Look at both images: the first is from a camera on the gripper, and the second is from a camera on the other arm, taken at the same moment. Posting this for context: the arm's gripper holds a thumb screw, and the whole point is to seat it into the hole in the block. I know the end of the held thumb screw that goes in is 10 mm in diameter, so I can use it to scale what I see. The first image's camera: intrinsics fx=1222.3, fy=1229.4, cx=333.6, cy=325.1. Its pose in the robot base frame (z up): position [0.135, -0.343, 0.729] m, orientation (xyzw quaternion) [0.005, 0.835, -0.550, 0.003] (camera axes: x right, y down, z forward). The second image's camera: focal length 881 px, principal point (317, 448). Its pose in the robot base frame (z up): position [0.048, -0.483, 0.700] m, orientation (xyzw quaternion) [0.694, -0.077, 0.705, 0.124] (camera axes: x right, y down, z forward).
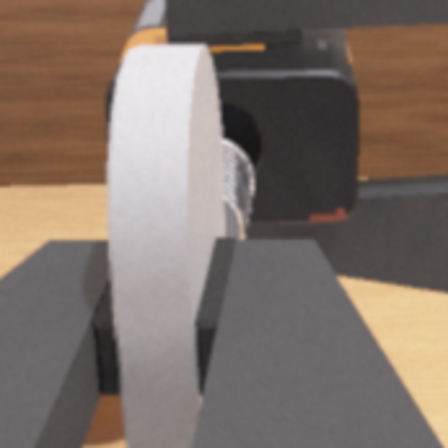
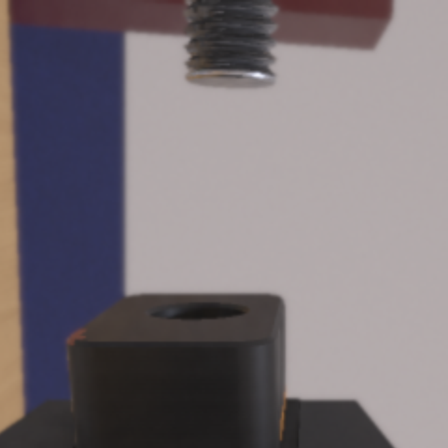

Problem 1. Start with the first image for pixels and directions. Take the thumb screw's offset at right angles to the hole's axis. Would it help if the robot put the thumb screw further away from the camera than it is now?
Yes

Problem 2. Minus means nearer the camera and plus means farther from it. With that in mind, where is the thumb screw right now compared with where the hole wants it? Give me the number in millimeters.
-4.5 mm

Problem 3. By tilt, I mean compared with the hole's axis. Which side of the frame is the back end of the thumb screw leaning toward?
Left

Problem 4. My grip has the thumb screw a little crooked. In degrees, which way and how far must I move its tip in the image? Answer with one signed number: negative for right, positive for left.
3°

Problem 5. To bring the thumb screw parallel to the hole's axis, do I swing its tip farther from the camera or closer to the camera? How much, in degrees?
1° closer

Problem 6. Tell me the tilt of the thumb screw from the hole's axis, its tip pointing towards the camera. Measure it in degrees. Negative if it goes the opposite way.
-1
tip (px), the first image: (210, 178)
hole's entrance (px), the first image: (219, 146)
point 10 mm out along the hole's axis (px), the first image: (215, 173)
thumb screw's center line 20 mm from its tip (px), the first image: (190, 247)
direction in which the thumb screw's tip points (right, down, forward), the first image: [0.00, -0.43, 0.90]
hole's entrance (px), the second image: (198, 310)
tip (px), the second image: (230, 83)
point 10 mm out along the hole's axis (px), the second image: (194, 220)
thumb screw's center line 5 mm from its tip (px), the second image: (230, 31)
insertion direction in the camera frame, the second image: [0.00, 0.95, 0.31]
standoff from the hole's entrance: 24.0 mm
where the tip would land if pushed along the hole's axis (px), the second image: (237, 311)
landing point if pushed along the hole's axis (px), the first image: (219, 112)

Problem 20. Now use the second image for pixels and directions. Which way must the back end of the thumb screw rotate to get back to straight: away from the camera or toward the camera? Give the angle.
Toward the camera, 2°

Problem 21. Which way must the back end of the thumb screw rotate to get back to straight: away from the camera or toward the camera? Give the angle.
Toward the camera, 2°
